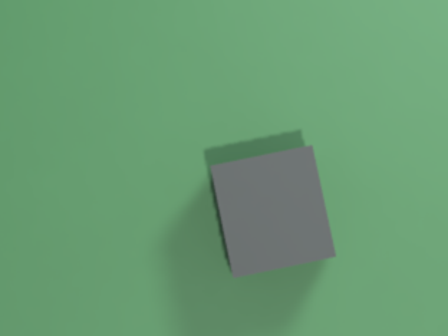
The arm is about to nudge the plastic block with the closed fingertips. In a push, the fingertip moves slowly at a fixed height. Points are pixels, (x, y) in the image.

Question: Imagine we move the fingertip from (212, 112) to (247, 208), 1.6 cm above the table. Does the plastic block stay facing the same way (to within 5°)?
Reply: No
